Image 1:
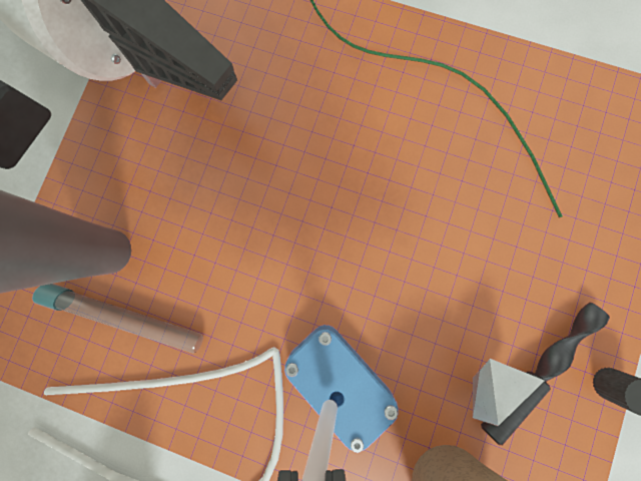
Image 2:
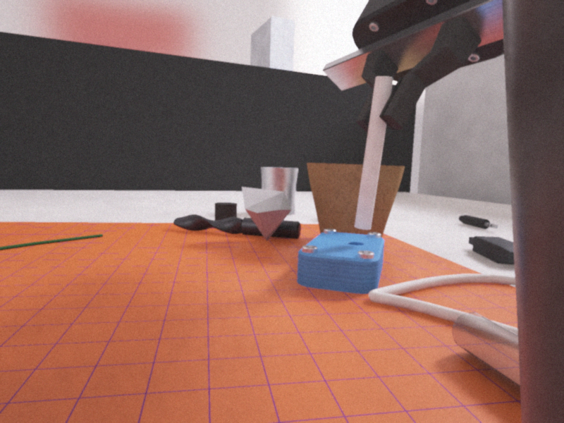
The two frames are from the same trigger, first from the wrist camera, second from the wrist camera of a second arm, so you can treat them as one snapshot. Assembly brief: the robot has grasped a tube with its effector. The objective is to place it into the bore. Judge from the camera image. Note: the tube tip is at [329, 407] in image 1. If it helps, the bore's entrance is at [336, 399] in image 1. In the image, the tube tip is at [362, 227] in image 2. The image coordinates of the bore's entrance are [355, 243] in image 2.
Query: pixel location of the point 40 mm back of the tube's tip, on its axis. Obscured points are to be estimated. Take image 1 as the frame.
[317, 463]

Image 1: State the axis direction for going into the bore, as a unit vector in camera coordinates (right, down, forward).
[0.03, 0.09, 1.00]

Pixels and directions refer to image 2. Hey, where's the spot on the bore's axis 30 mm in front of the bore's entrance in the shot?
[359, 180]

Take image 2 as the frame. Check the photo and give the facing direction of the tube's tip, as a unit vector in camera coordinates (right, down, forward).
[-0.10, 0.98, 0.20]

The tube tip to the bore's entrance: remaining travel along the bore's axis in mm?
8 mm

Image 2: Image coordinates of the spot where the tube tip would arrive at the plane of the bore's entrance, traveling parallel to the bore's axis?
[361, 244]

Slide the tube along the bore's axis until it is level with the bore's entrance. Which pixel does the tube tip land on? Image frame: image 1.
[329, 400]

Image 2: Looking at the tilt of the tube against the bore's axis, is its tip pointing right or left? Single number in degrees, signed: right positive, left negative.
-5

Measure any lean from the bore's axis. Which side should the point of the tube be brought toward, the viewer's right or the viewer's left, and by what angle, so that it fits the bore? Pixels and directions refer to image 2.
The viewer's right, 5°

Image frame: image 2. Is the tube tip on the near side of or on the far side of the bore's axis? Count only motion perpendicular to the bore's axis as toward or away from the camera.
near side

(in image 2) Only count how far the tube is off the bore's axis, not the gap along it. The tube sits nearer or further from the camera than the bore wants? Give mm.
Nearer, 2 mm.

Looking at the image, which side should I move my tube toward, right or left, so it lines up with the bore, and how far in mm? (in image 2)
Left, 3 mm

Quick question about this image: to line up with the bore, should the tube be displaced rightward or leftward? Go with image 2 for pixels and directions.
It should be displaced leftward.

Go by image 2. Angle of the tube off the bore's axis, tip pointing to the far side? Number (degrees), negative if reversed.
4
